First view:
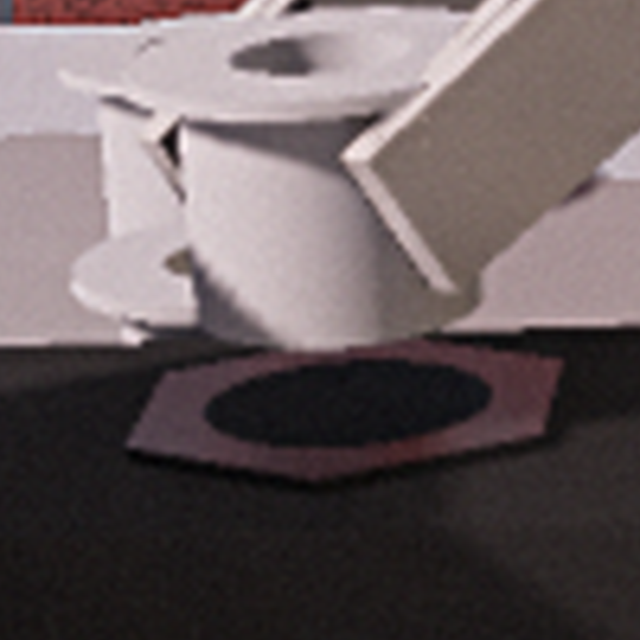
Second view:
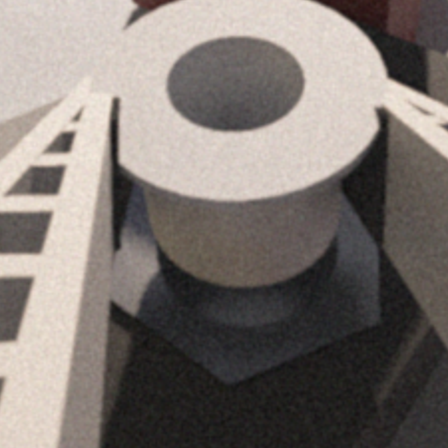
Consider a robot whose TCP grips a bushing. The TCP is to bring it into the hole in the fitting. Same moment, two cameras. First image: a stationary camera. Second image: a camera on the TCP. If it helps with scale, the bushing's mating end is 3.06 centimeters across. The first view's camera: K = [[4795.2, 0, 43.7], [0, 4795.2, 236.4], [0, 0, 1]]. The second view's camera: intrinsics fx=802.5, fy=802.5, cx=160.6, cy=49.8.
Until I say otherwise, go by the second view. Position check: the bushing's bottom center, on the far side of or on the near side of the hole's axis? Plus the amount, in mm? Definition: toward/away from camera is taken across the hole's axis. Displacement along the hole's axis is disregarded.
0.0 mm
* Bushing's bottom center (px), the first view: (339, 306)
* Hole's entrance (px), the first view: (347, 402)
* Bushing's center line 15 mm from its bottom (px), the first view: (328, 169)
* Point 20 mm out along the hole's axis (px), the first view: (332, 222)
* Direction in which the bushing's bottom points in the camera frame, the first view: [0.09, 0.96, 0.26]
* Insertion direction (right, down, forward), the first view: [0.09, 0.96, 0.26]
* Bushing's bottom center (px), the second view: (243, 203)
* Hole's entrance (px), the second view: (245, 242)
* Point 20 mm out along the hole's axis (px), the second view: (239, 166)
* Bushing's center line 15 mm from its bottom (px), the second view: (238, 141)
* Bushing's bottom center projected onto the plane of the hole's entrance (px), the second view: (246, 242)
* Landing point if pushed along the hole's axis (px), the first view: (346, 402)
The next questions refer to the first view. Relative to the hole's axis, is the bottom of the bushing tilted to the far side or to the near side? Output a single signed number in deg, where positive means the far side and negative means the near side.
0
